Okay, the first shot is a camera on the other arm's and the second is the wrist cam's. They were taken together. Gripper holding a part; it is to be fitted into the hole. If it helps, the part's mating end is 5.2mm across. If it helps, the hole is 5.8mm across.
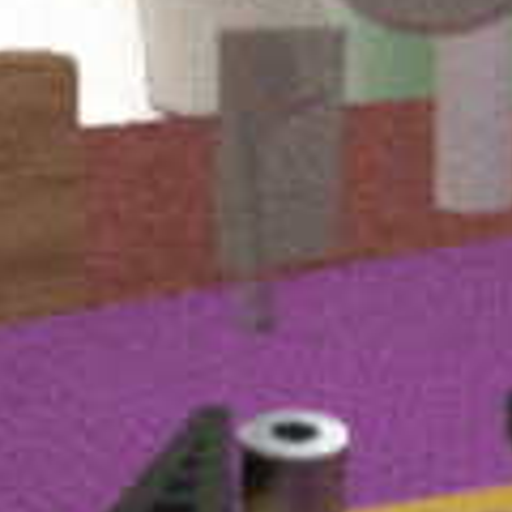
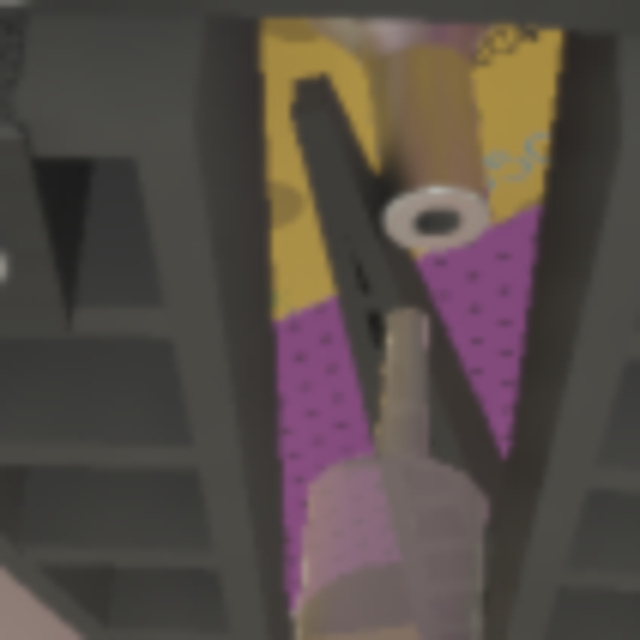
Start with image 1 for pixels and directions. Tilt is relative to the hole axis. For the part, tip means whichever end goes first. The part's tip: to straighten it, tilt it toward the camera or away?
Away, by 5°.
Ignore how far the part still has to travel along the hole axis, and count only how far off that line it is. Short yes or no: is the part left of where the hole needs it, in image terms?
Yes
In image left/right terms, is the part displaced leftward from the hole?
Yes
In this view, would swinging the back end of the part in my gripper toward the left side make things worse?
Yes
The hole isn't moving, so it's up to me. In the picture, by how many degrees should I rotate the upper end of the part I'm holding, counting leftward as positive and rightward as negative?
-7°
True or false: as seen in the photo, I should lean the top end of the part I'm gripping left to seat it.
False
